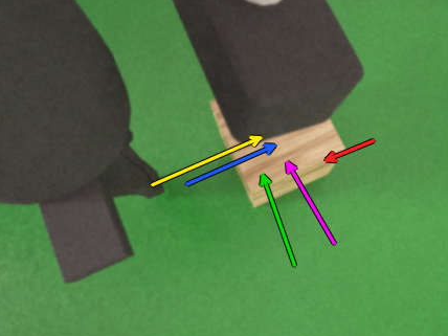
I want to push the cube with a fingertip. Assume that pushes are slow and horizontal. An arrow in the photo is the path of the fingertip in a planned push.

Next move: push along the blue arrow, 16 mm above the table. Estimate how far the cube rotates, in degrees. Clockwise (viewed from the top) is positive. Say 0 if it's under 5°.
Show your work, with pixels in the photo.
The push goes from (187, 184) to (274, 145).
In the photo, it goes mostly right.
The center of mass is at (275, 141). Projected to the push's height, it's at (274, 146).
The push's line passes through the center of mass.
Pushing right, through the center of mass, slides it with almost no turn.
Answer: 0
